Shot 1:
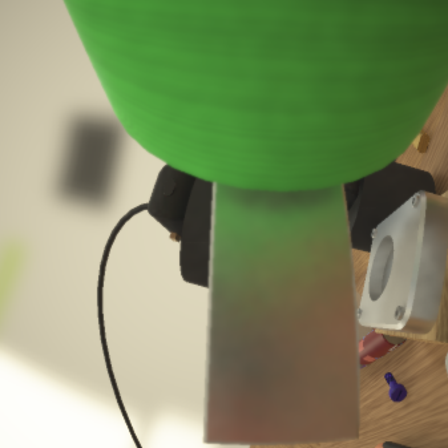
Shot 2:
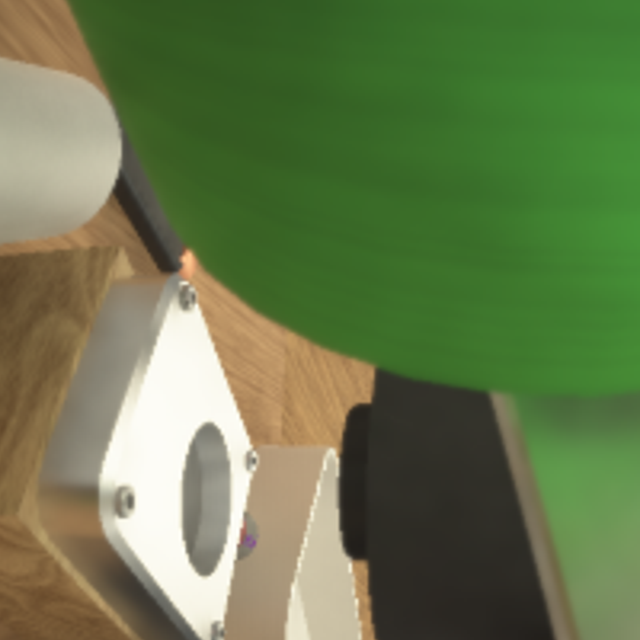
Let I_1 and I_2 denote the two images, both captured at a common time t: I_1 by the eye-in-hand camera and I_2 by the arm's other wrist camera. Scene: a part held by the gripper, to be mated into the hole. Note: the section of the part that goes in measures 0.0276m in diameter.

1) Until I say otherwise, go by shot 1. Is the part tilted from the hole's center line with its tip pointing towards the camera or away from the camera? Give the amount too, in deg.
0°
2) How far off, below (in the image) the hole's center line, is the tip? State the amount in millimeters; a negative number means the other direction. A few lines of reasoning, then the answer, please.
Tip at [323, 243], hole at [380, 268]
Gap along the axis ≈ 29.7 mm
Pushed straight in, it lands at [389, 260]
Its miss has a component of 9.8 px up in the image
Scale that way ≈ 2.33 px/mm
Offset = 9.8 / 2.33 = 4.2 mm
Final answer: -4.2
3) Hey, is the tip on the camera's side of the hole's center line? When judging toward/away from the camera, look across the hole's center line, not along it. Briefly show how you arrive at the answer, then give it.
Shot 1: tip at [323, 243], hole at [380, 268]
Shot 2: tip at [351, 482], hole at [208, 499]
Let g be the gap along the axis, d the offset away from shot 1's camera, and s the offset downward in shot 1
s ≈ -4.2 mm
In shot 1 it looks 25.3 mm out along the axis: 0.95 g + 0.3 d = 25.3
In shot 2 it looks -3.8 mm across the axis (down is positive): 0.68 d - 0.73 s = -3.8
Solving: g = 29.8 mm, d = -10.1 mm
Final answer: yes
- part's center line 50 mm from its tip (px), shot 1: [206, 216]
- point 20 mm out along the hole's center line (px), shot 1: [339, 258]
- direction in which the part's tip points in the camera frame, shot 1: [0.96, 0.23, -0.18]
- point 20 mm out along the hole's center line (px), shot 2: [309, 502]
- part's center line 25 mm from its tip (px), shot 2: [496, 485]
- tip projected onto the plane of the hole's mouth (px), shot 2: [190, 477]
